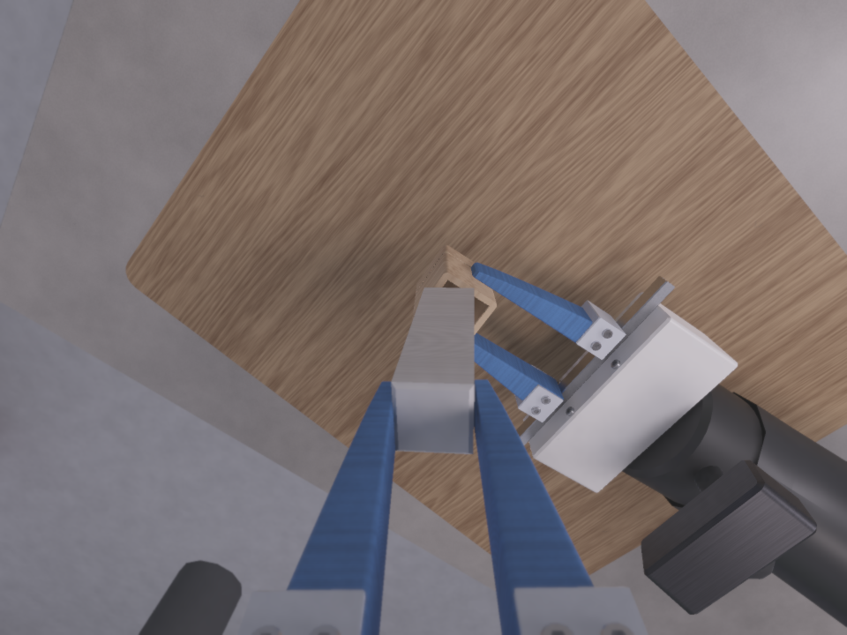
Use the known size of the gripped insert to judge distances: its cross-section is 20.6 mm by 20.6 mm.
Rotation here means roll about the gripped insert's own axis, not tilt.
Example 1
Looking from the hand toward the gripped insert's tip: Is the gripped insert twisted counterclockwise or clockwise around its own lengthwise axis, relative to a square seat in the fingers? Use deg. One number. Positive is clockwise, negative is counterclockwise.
0
